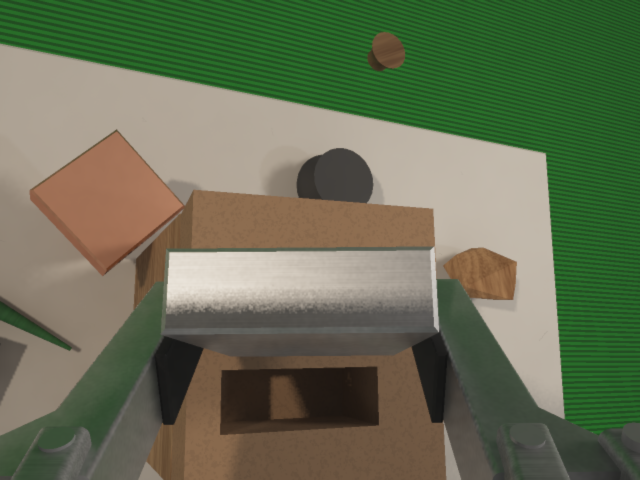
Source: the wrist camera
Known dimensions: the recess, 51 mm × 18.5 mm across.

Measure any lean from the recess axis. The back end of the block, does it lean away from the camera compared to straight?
No
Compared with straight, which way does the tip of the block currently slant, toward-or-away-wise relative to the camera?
Away from the camera
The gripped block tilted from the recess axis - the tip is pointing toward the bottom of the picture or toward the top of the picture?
Down
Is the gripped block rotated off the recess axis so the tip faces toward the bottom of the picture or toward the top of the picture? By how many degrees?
2 degrees down
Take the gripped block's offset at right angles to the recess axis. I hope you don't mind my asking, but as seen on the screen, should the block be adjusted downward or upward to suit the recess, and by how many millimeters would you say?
Downward, 20 mm
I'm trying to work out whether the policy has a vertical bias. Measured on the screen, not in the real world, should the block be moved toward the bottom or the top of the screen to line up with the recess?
Bottom
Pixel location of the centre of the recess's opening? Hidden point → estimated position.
[303, 398]
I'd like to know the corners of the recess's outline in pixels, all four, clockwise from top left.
[221, 370], [377, 366], [379, 425], [219, 435]
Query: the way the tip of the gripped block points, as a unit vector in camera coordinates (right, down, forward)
[0.01, 0.25, 0.97]
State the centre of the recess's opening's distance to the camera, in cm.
18.8 cm
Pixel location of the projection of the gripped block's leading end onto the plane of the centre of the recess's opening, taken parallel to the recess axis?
[300, 331]
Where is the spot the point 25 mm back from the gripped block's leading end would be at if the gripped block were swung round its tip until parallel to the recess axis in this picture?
[343, 326]
